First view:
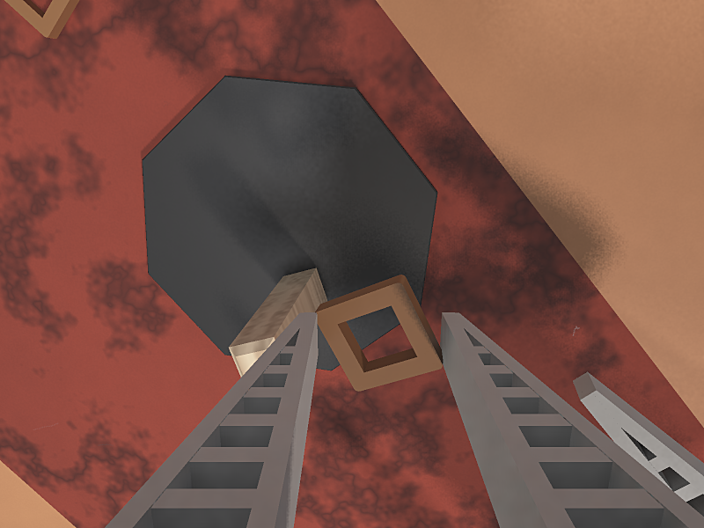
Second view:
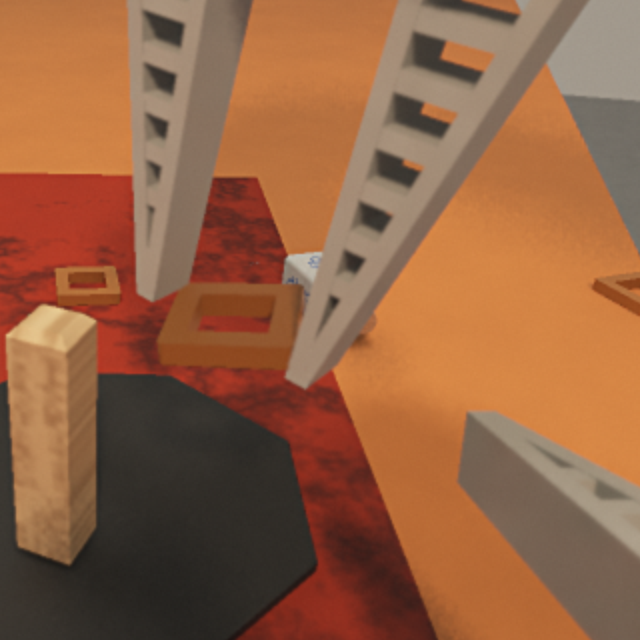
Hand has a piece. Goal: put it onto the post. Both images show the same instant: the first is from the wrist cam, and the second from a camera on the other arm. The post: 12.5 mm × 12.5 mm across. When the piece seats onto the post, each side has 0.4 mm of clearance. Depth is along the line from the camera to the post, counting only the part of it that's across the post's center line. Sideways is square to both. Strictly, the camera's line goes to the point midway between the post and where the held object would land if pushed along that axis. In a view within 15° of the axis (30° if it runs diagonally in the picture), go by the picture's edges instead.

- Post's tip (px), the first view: [257, 367]
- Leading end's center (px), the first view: [380, 330]
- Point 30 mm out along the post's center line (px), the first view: [207, 450]
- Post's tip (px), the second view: [51, 318]
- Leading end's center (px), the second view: [234, 334]
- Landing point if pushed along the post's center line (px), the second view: [232, 349]
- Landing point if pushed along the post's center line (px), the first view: [381, 324]
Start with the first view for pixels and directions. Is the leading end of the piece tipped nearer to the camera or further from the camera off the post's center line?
Nearer
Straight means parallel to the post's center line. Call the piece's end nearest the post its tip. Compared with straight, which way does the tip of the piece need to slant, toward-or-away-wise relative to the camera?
Away from the camera
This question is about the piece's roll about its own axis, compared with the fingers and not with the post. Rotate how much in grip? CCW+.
-27°
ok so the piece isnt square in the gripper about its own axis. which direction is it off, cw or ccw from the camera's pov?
ccw
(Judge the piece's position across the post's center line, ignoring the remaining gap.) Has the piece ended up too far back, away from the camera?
No
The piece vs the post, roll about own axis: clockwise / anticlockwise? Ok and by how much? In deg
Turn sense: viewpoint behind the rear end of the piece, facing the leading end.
Anticlockwise, 9 degrees
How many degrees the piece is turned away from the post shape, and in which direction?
9° counterclockwise
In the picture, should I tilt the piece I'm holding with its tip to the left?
Yes
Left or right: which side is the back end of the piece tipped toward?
Left
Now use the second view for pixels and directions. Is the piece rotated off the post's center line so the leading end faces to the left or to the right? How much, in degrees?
Right, 8 degrees
